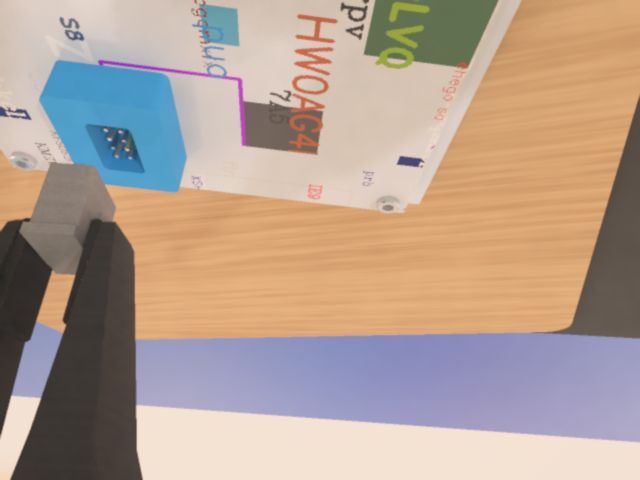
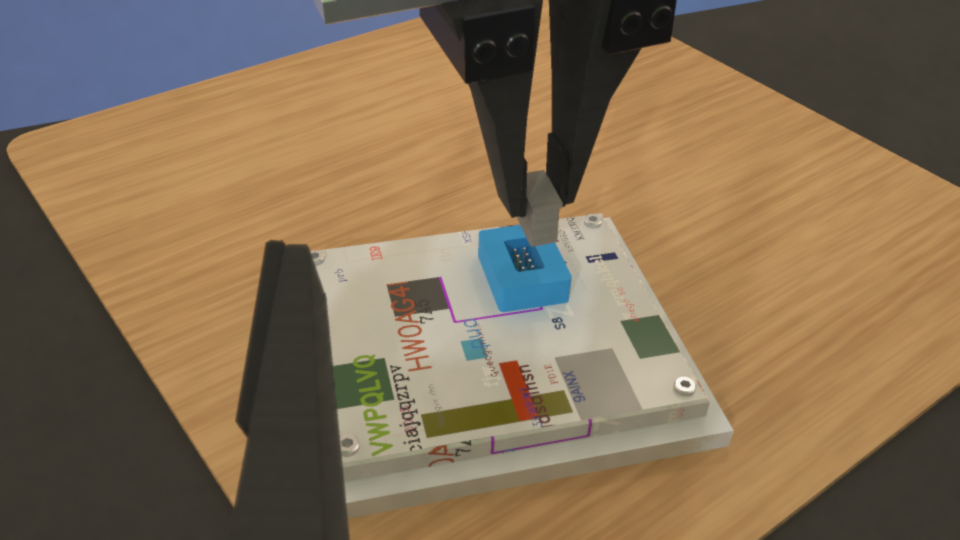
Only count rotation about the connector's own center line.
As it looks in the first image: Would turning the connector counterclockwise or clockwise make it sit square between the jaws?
counterclockwise

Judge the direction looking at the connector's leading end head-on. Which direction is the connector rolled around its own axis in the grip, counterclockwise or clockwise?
counterclockwise

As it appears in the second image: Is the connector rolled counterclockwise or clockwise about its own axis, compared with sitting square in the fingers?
clockwise
